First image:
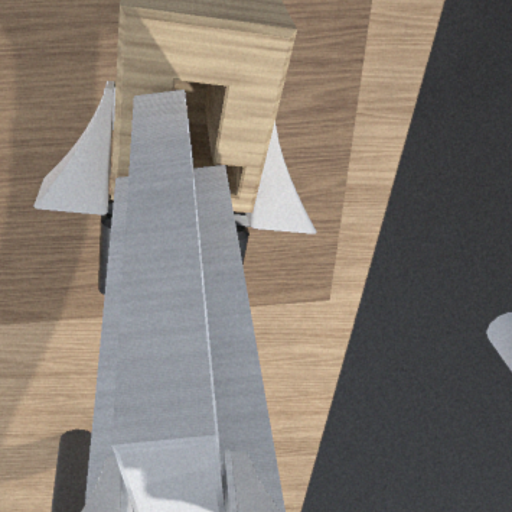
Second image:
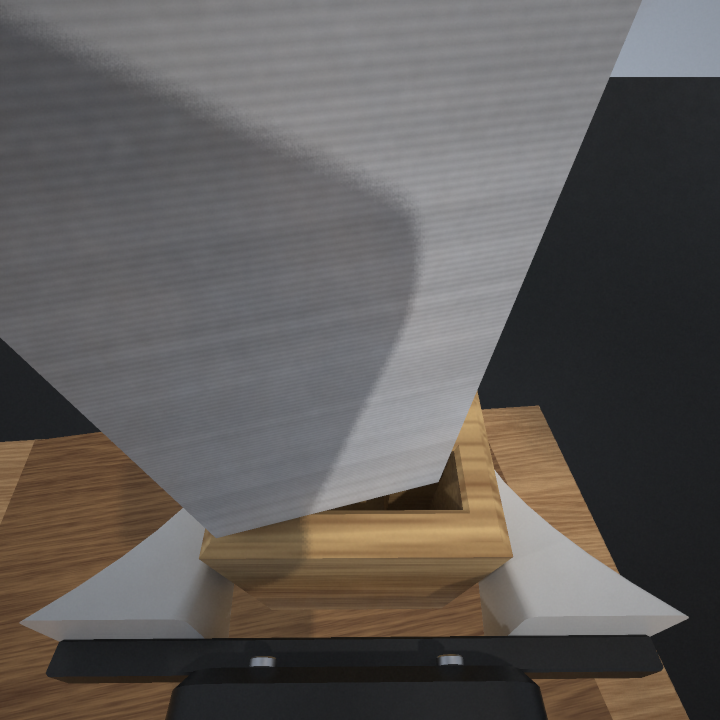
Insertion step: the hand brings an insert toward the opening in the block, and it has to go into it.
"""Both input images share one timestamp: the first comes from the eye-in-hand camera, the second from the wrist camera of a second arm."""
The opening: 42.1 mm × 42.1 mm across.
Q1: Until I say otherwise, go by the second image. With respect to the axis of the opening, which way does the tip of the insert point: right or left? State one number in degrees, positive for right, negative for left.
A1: 0

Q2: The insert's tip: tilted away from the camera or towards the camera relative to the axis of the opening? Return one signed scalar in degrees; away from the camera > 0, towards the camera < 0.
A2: 0

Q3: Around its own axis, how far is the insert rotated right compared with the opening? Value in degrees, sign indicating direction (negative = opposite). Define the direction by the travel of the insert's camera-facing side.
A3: 14

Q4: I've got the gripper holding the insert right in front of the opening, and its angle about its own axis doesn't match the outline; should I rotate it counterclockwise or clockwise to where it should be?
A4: Rotate it 14° clockwise.

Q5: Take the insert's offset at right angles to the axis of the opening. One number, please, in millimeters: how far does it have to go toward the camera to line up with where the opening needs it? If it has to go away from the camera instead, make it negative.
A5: -1.2 mm

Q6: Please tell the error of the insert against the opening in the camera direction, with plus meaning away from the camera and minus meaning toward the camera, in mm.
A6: -1.2 mm
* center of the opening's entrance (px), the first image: (192, 141)
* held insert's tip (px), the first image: (167, 148)
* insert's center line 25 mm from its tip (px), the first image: (168, 182)
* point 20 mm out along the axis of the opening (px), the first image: (195, 168)
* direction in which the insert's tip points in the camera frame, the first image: [-0.04, -0.70, 0.71]
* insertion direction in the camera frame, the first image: [-0.04, -0.70, 0.71]
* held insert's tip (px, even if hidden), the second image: (312, 415)
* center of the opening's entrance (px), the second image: (356, 414)
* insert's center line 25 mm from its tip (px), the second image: (299, 341)
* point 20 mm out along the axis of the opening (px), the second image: (356, 360)
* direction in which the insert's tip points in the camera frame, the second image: [0.00, 0.61, 0.79]
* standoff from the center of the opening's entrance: 3.1 mm
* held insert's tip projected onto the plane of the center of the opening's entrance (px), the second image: (313, 422)
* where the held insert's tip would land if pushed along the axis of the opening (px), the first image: (167, 144)

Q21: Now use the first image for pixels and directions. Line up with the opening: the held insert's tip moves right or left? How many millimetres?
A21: 9.7 mm right
